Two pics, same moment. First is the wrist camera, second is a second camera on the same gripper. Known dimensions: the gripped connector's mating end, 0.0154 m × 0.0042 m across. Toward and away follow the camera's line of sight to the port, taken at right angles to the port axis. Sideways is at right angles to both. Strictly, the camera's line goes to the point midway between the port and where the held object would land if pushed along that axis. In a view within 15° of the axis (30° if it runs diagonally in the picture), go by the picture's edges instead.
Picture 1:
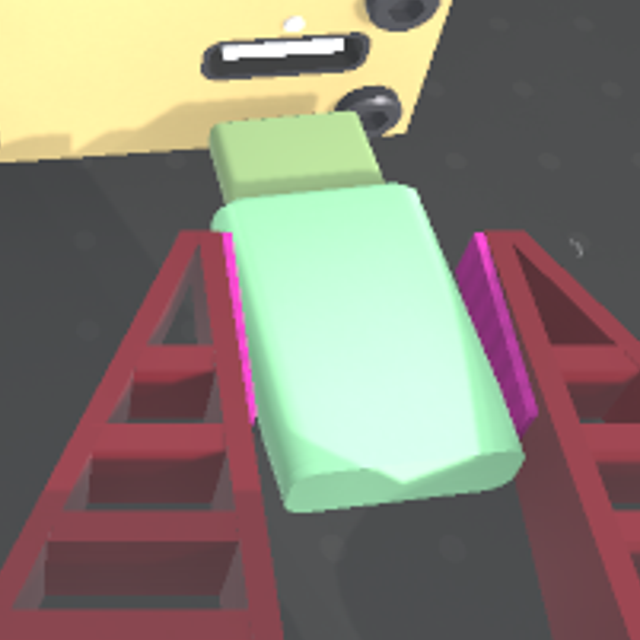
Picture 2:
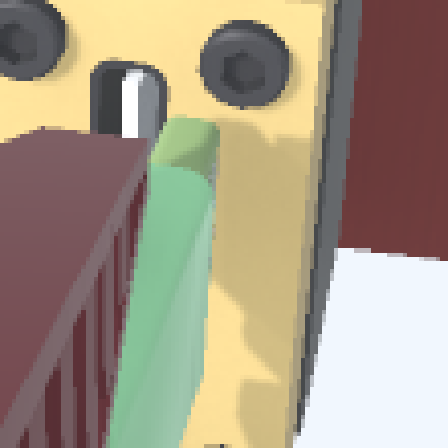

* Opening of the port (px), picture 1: [285, 56]
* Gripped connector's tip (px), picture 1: [281, 127]
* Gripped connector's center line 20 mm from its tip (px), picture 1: [340, 298]
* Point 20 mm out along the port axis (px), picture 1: [337, 223]
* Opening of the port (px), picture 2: [127, 155]
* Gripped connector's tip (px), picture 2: [188, 202]
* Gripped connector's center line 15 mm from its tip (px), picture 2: [142, 315]
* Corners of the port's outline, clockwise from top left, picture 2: [99, 66], [158, 73], [153, 239], [97, 232]
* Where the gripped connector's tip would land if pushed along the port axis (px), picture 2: [199, 170]
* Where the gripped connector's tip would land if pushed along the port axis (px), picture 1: [271, 93]
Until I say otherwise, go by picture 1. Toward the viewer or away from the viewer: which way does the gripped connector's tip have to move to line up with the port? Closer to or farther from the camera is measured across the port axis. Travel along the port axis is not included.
Toward
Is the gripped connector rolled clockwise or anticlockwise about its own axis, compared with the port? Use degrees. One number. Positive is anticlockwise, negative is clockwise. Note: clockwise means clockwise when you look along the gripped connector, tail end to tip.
0
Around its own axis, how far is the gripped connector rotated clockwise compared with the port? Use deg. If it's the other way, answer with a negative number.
0
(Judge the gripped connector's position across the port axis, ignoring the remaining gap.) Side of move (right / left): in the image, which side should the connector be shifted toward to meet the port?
Right
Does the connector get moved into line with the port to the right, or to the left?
right
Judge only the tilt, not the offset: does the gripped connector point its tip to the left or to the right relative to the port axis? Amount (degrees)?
2° left
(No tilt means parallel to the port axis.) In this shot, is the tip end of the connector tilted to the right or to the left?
It's tilted to the left.
